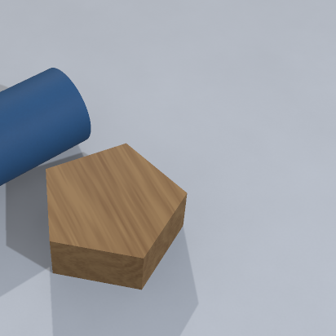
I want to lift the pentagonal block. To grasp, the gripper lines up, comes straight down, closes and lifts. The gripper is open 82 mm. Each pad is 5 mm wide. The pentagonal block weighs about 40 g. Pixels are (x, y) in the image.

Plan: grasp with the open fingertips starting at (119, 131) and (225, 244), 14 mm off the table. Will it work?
No.
